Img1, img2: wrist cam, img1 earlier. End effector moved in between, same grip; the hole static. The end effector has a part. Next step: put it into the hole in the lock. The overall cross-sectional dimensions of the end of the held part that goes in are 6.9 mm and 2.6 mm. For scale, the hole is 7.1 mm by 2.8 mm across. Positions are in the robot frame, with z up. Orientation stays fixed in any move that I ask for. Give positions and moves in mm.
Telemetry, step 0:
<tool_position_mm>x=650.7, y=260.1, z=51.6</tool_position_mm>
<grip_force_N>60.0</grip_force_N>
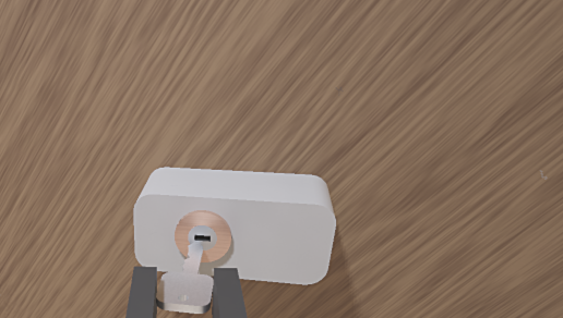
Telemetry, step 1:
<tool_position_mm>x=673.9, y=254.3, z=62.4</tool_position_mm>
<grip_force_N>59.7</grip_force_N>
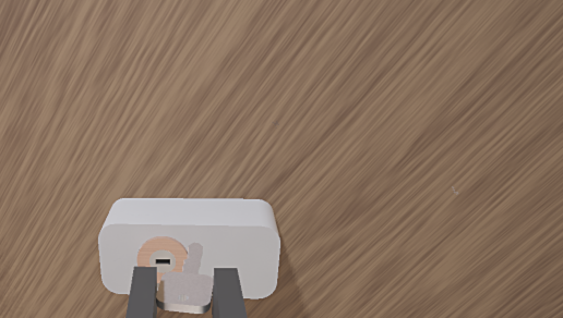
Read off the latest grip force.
59.7 N
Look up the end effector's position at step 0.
x=650.7, y=260.1, z=51.6
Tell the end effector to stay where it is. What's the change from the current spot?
x=0.0, y=0.0, z=0.0
